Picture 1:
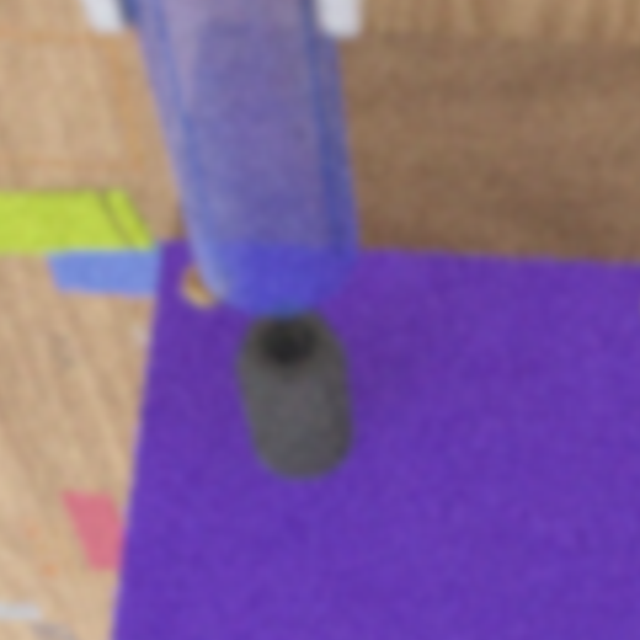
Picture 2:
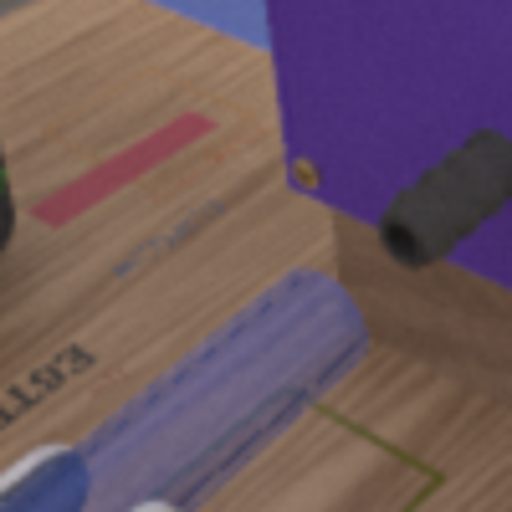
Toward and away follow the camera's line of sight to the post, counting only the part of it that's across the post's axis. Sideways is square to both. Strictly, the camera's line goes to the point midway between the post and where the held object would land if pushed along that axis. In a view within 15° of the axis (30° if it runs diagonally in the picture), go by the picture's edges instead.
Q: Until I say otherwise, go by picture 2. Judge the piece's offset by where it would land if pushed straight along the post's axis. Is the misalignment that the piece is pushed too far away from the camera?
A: Yes

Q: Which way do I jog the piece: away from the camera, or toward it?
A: toward

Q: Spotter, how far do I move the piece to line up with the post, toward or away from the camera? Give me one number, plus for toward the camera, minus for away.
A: +1.4 mm

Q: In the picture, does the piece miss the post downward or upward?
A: It misses downward in the picture.
